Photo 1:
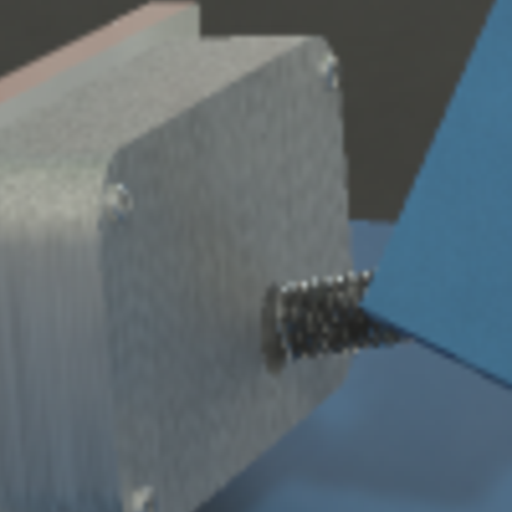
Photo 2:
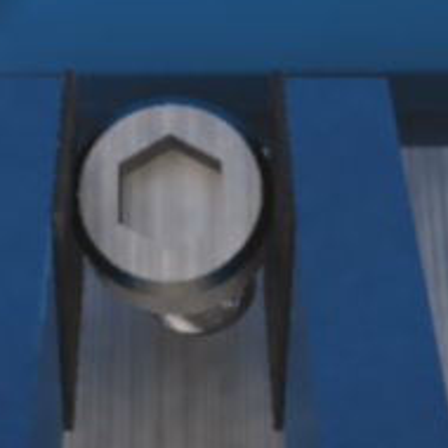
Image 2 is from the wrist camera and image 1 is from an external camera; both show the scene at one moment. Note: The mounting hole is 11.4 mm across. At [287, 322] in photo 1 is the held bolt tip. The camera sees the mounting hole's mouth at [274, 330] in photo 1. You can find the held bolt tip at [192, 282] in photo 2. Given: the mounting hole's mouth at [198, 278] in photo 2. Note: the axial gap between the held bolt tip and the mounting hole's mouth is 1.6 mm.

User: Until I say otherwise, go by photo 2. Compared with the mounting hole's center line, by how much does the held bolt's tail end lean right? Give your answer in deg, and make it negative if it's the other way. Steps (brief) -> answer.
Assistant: Tip at [192, 282]
30 mm back along its center line: [173, 205]
If it were straight, that would be at [190, 156]
The difference has a component of 17.9 px left
At about 12.99 px/mm, that's 17.9 / 12.99 = 1.4 mm
Its tail end leans asin(1.4 / 30) = 3° that way, so its tip points right
=> -3

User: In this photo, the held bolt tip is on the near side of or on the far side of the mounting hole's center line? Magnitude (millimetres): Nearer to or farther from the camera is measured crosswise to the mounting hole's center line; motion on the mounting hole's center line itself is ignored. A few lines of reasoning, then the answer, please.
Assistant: Photo 2: tip at [192, 282], mounting hole at [198, 278]
Photo 1: tip at [287, 322], mounting hole at [274, 330]
Let g be the gap along the axis, d the offset away from photo 2's camera, and s the offset to the right in photo 2
s ≈ -0.5 mm
In photo 2 it looks -0.4 mm out along the axis: 0.32 g + 0.95 d = -0.4
In photo 1 it looks 1.6 mm out along the axis: 0.95 g + 0.07 d - 0.3 s = 1.6
Solving: g = 1.6 mm, d = -1.0 mm
=> 1.0 mm to the near side

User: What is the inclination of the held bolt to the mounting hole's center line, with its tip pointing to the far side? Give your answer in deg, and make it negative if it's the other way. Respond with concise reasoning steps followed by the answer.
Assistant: Tip at [192, 282]
30 mm back along its center line: [173, 205]
If it were straight, that would be at [190, 156]
The difference has a component of 46.6 px to the near side
At about 12.05 px/mm, that's 46.6 / 12.05 = 3.9 mm
Its tail end leans asin(3.9 / 30) = 7° that way, so its tip points to the far side
=> +7
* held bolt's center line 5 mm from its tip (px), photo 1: [325, 316]
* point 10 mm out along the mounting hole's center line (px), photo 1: [351, 330]
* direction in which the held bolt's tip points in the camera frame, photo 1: [-0.96, 0.14, 0.24]
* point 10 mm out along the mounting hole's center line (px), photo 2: [197, 242]
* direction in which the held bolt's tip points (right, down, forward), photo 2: [0.06, 0.33, 0.94]
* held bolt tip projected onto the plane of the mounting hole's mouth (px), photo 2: [193, 287]
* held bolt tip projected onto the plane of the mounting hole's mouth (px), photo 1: [275, 322]

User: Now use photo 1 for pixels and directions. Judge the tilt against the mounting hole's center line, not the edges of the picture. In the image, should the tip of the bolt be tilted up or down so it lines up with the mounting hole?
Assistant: up
